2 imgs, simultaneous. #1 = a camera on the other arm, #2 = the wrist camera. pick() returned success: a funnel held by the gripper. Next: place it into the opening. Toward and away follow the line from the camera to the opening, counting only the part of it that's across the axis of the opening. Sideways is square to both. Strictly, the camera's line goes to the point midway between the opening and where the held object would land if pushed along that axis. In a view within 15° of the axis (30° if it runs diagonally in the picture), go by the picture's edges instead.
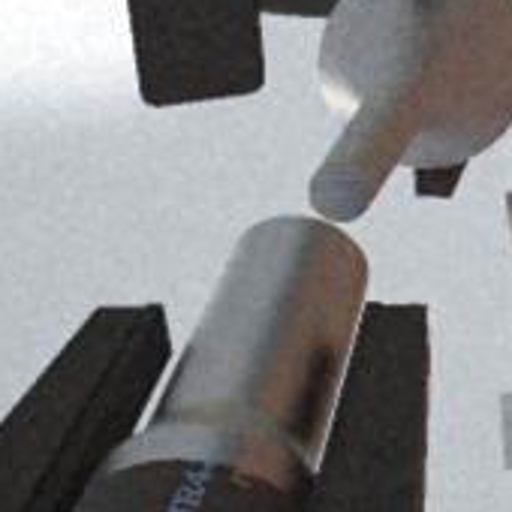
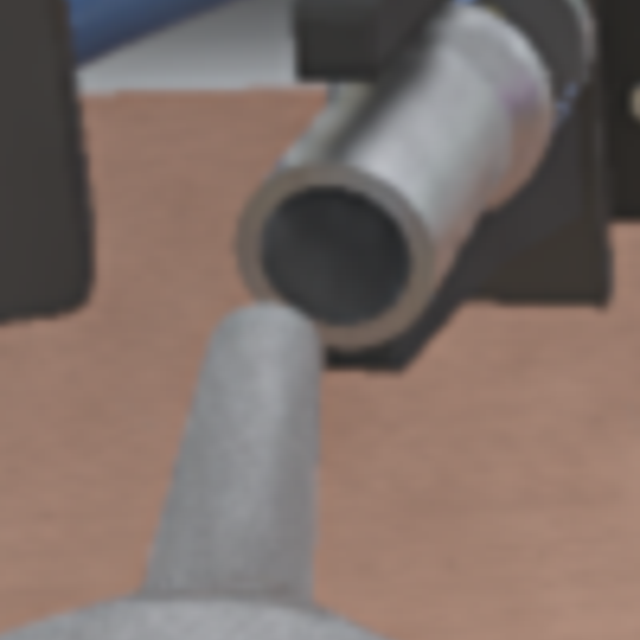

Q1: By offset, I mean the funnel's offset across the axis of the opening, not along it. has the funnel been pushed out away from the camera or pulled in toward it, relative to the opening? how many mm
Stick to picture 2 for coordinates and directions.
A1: pushed out away from the camera, 2.8 mm
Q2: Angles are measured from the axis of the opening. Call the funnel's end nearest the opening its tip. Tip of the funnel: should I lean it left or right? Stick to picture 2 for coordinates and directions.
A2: Right.
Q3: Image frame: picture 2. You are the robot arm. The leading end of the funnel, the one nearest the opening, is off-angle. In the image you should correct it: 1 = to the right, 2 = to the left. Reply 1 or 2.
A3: 1
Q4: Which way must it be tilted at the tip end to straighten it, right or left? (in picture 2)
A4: right
